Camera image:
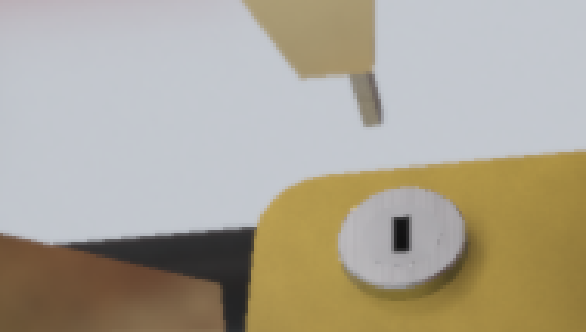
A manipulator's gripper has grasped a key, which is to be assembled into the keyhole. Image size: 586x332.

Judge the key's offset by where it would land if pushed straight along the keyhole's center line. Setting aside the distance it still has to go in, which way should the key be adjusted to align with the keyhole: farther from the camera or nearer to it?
Farther

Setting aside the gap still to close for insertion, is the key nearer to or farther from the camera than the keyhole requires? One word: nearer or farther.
nearer

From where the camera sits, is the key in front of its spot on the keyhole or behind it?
in front

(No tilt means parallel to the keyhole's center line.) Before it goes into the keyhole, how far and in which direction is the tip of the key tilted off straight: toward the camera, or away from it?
14° away from the camera

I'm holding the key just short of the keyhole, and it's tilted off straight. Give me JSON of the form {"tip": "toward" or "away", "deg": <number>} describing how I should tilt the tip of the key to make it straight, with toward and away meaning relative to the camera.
{"tip": "toward", "deg": 14}

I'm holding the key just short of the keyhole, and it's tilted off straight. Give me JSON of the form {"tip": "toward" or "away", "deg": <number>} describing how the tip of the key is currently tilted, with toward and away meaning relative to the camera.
{"tip": "away", "deg": 14}
